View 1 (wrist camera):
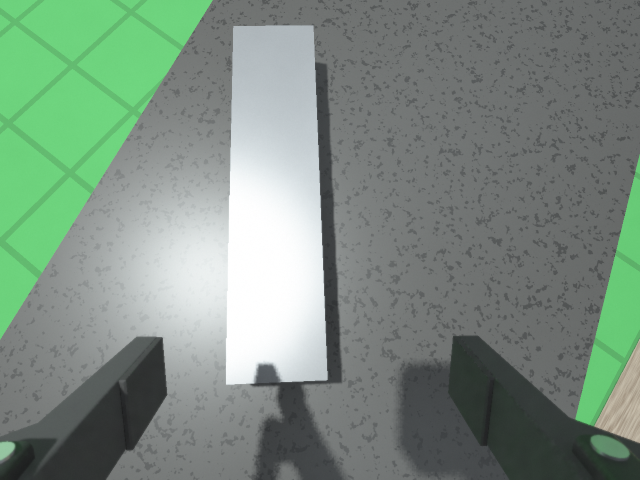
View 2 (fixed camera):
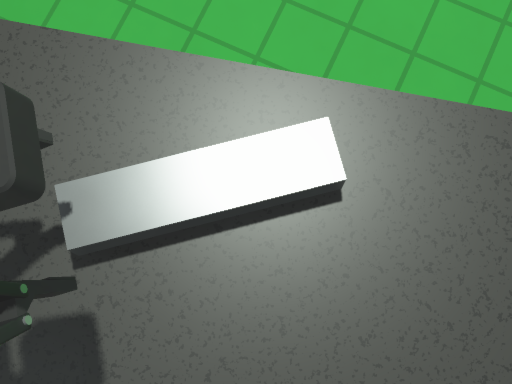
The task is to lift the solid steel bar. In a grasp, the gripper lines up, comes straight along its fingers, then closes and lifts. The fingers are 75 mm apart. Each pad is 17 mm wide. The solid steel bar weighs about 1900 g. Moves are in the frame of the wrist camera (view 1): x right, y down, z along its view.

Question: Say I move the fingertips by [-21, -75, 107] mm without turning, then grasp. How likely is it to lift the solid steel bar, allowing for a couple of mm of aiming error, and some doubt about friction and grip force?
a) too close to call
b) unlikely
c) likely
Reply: a

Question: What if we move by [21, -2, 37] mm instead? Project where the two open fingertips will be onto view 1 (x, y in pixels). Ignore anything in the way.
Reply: [265, 326] and [470, 325]

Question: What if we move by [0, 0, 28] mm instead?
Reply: [200, 337] and [421, 337]

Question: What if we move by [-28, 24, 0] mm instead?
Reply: [56, 458] and [343, 454]

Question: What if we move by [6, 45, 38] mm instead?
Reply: [224, 455] and [429, 453]

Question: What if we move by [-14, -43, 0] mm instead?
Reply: [111, 201] and [396, 203]

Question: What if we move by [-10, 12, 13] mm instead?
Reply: [149, 392] and [400, 390]
